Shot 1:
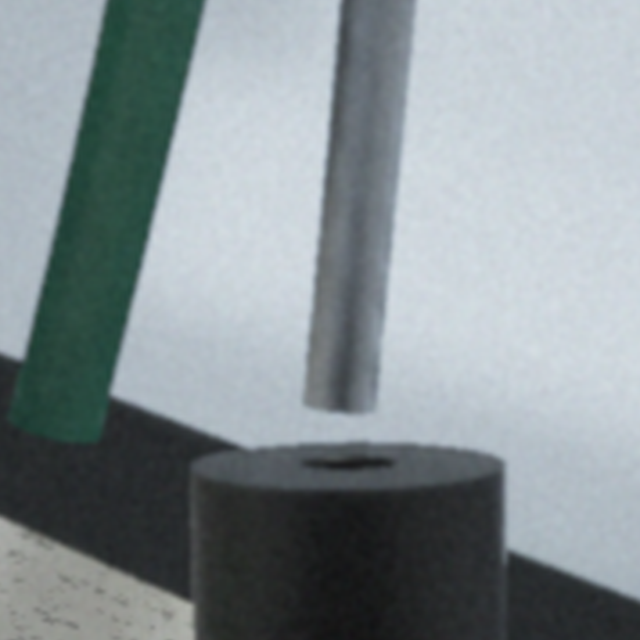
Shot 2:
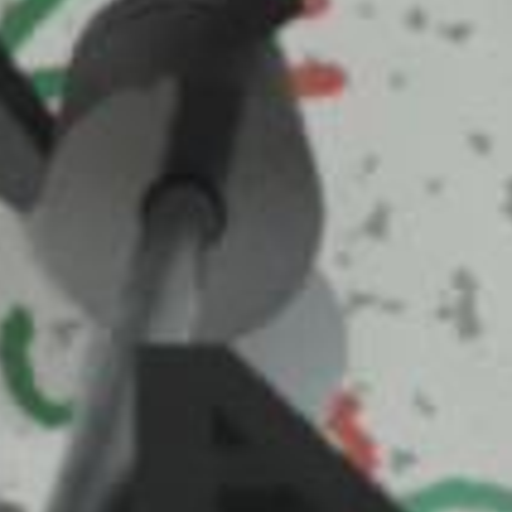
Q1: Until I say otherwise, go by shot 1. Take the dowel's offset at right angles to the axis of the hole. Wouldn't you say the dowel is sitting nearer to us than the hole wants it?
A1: Yes
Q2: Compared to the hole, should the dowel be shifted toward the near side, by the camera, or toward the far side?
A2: Toward the far side, 1 mm.
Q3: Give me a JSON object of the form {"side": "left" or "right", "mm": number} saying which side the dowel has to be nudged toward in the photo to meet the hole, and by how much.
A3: {"side": "right", "mm": 1}
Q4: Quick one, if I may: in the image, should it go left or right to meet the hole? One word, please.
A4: right
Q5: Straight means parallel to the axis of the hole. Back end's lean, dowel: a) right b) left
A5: a
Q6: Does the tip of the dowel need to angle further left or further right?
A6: Further right
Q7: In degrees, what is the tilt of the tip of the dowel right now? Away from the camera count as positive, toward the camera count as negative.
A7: +3.7°
